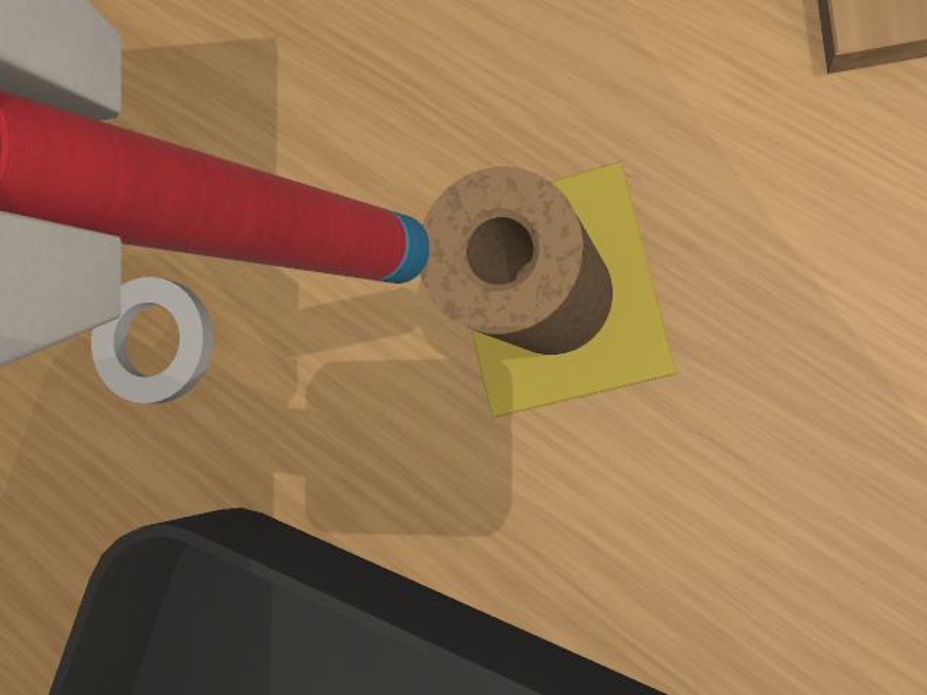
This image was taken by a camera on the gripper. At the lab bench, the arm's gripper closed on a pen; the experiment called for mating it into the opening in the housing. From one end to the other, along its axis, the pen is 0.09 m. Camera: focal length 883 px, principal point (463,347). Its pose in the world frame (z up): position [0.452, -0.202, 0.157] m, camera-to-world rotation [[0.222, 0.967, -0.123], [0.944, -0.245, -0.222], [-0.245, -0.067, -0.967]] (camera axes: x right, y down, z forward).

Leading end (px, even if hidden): (401,249)
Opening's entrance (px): (498,249)
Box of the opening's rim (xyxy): [464, 215, 531, 283]
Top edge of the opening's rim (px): (498,215)
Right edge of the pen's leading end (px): (426,248)
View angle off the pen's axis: 27.5 degrees
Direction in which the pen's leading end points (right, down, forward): [0.39, 0.00, 0.92]
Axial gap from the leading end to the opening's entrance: 9 mm
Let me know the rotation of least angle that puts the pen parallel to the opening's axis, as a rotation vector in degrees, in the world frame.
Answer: [-9, -2, 0]
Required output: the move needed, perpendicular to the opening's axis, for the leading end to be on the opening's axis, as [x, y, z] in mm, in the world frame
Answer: [2.0, 13.3, 0.0]
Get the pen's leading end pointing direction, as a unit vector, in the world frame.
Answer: [-0.03, 0.16, -0.99]
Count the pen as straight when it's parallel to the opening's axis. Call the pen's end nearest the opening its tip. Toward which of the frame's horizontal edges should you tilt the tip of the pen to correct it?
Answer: Toward the bottom edge
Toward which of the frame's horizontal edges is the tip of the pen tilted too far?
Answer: Toward the top edge
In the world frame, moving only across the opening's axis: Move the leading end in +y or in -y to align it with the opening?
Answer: +y
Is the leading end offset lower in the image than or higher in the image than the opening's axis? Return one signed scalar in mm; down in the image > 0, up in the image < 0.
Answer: 1
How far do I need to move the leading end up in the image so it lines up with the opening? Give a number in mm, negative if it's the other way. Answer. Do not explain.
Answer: 1
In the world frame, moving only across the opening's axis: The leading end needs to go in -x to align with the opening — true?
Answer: No
